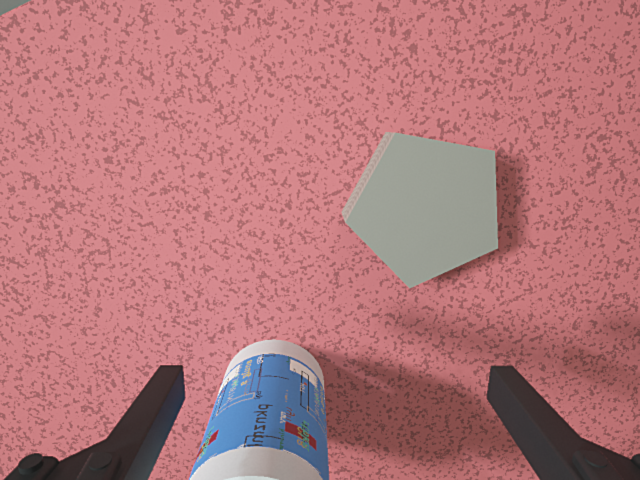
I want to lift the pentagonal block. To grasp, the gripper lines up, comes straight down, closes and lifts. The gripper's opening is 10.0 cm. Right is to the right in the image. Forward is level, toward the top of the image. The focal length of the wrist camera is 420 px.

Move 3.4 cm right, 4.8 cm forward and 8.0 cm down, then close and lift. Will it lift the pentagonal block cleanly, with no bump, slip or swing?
Yes.

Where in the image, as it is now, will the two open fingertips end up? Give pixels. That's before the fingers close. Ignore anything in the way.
(295, 197) and (500, 199)

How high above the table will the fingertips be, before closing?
0.9 cm
